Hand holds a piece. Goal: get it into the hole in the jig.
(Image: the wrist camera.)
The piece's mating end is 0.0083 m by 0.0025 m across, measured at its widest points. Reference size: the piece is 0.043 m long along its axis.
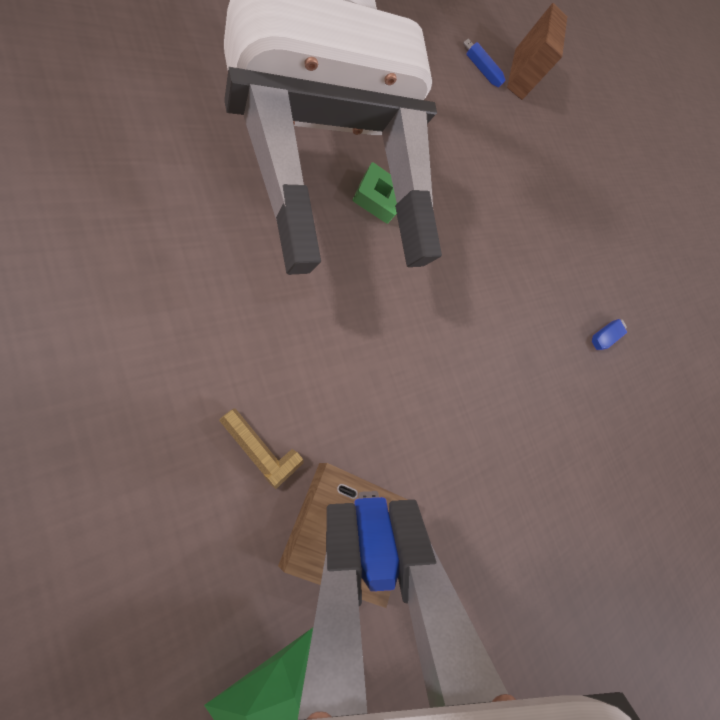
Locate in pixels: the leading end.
(368, 493)

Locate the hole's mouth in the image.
(347, 491)

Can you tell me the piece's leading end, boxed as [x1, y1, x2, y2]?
[358, 490, 378, 496]

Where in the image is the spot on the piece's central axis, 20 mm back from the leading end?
(373, 528)

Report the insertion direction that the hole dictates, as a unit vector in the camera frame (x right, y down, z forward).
[-0.42, 0.25, 0.87]

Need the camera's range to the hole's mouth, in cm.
16.8 cm

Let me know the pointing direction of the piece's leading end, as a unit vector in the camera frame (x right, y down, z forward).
[-0.07, -0.29, 0.95]

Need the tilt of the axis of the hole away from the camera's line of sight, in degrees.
23.1°

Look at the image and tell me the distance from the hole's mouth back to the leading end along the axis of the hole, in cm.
0.83 cm

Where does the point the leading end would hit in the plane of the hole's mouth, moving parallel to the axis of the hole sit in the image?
(359, 492)

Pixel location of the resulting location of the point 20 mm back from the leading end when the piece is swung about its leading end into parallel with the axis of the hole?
(392, 497)

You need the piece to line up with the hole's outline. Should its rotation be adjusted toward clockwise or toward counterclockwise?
It should be adjusted toward clockwise.

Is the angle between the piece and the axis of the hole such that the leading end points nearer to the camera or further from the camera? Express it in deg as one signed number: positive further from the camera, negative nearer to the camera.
14.1

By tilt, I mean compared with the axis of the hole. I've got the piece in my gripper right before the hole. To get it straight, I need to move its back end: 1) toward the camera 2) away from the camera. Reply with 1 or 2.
2

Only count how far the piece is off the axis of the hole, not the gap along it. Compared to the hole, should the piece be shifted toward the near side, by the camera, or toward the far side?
Toward the near side, 5.8 mm.

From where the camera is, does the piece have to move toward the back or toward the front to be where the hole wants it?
front

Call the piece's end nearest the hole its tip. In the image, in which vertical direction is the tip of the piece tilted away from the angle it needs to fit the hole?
Up

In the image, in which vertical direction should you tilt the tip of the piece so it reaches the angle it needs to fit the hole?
Down
